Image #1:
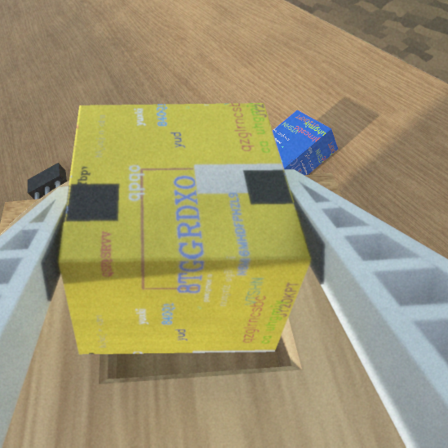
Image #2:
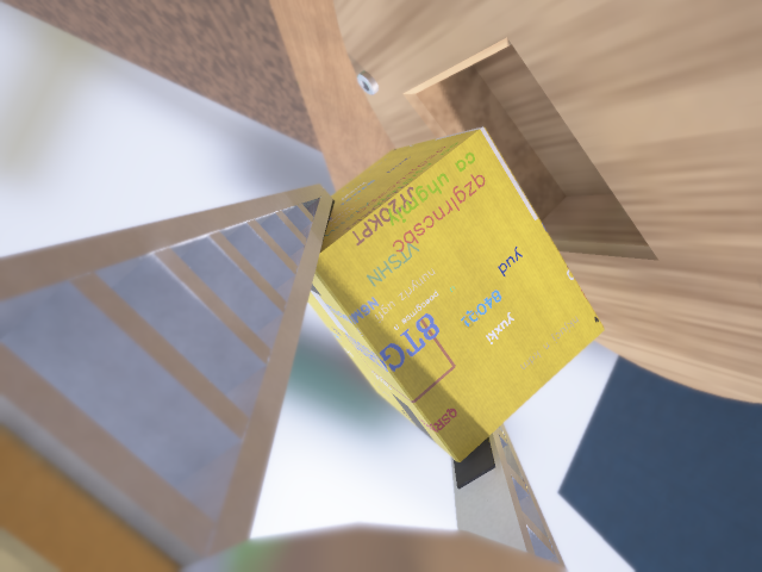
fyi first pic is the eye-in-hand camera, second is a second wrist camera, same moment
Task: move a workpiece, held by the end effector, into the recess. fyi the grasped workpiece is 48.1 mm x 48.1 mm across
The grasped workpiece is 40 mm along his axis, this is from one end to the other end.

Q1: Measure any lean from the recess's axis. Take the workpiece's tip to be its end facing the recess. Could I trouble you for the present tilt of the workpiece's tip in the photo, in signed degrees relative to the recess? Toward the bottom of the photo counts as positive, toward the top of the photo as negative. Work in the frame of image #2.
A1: +4.9°
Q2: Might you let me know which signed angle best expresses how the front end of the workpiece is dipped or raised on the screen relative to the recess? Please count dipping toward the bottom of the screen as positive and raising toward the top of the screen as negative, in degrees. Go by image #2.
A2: +4.9°
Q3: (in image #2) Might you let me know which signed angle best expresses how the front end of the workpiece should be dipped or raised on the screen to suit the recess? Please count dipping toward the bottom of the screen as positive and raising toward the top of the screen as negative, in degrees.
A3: -4.9°
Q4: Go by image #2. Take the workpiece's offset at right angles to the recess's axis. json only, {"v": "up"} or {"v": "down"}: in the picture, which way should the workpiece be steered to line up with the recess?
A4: {"v": "up"}
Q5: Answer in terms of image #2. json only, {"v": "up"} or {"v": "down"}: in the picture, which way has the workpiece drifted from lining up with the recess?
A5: {"v": "down"}
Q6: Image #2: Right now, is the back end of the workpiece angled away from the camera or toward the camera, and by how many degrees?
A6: Toward the camera, 1.9 degrees
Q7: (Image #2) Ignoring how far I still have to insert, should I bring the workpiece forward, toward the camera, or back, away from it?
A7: I should bring it back.
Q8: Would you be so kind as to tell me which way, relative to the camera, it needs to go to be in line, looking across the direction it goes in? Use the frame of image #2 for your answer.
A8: Away from the camera
